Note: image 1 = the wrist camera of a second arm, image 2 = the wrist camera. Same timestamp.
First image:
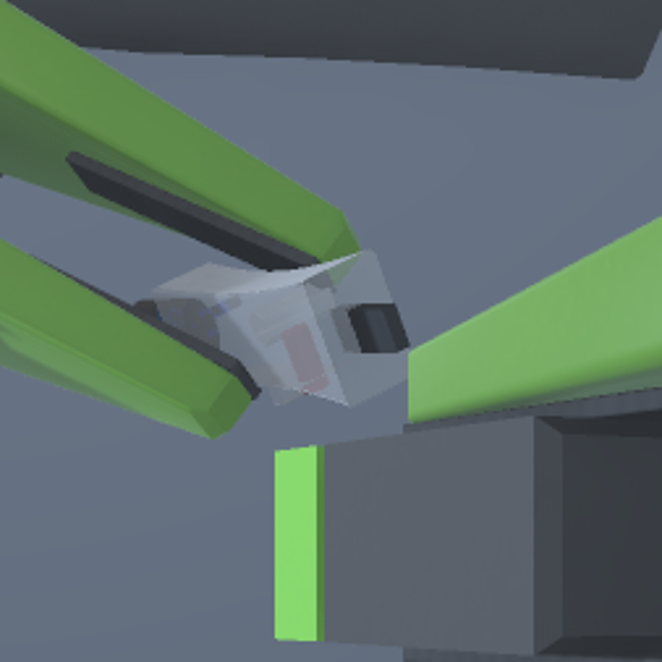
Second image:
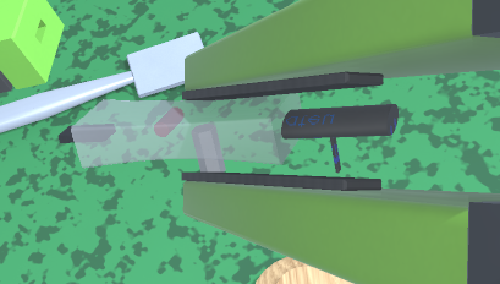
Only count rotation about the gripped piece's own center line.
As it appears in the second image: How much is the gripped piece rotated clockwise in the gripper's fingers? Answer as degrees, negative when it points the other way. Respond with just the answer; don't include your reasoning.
-27

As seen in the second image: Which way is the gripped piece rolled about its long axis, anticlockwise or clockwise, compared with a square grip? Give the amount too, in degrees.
27° anticlockwise

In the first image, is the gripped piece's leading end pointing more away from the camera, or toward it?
Toward

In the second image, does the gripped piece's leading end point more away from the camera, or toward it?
Away

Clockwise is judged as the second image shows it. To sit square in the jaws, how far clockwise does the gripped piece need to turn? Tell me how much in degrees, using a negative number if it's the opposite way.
27
